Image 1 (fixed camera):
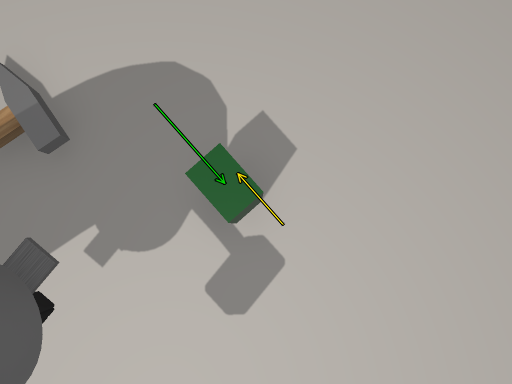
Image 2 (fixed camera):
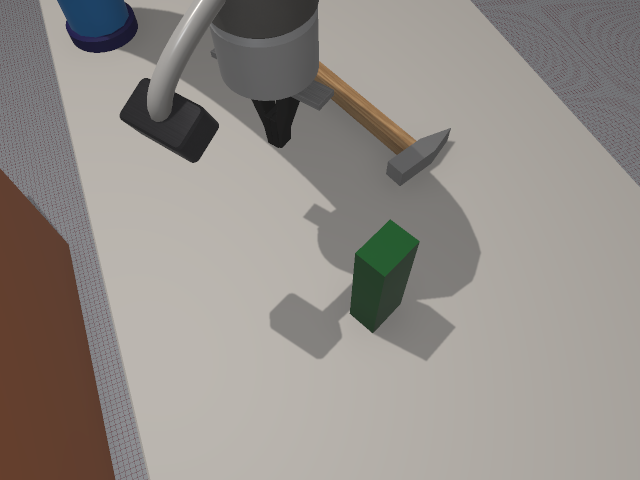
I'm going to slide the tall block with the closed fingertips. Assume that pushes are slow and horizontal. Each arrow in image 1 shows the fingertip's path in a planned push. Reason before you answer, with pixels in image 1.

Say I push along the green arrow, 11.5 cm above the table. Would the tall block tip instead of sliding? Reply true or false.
Center of mass: (229, 189)
Path: (155, 104) to (224, 183)
The push is 11.5 cm up, and the edge of the base is 2.1 cm past the center of mass.
Tipping takes table friction over about 0.2, and most tables have more.
Answer: true
